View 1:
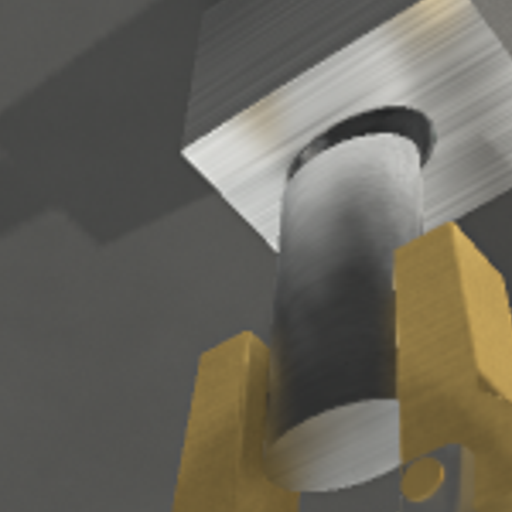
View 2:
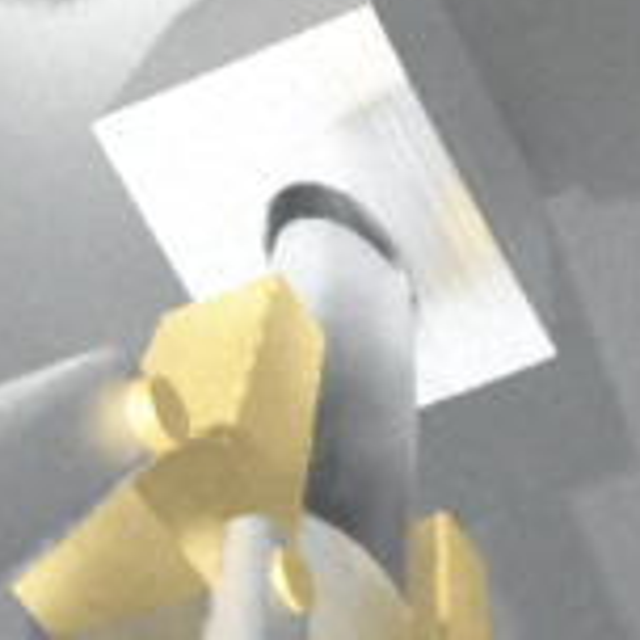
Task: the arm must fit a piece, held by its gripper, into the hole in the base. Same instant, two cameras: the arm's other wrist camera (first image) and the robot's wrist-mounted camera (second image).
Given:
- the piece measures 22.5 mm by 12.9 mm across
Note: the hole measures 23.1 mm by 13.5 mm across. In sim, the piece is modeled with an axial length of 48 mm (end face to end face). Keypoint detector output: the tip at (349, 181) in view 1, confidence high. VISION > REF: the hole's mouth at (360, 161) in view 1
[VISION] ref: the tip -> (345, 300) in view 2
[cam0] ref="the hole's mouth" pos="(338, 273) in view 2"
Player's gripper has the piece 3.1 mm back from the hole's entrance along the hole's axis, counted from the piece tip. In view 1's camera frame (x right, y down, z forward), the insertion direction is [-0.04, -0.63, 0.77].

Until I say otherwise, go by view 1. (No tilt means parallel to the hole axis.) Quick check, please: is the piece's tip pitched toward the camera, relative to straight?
Yes
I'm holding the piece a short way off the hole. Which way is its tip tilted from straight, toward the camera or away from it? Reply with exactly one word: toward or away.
toward
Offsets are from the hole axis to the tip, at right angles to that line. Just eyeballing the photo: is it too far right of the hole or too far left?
It's too far left.
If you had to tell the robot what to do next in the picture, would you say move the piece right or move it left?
I'd say move it right.
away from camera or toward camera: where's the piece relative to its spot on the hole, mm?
away from camera, 1.2 mm
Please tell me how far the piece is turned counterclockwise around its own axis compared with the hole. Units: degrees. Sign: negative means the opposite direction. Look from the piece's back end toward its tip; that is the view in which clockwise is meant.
2
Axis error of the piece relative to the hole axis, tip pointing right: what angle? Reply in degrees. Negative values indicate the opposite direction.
2
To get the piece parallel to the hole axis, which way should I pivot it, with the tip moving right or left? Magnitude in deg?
left, 2°
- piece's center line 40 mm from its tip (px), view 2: (321, 535)
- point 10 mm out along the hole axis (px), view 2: (328, 316)
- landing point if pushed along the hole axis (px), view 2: (348, 287)
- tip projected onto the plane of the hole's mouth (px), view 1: (348, 168)
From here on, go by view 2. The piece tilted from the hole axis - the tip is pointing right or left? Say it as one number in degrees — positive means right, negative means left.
-3
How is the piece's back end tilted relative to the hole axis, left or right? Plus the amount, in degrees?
right, 3°
